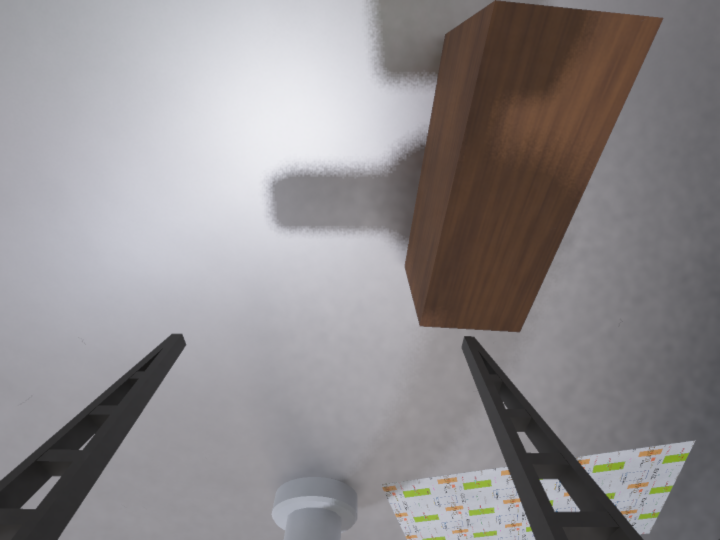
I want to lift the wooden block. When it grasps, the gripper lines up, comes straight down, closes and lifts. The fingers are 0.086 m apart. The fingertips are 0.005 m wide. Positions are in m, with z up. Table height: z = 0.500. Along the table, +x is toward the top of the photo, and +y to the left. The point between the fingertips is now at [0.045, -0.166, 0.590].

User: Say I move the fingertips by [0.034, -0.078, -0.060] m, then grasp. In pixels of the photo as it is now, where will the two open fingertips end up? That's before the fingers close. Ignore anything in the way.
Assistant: [415, 178] and [617, 181]

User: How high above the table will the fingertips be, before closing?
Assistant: 0.030 m

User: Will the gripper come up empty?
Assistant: No
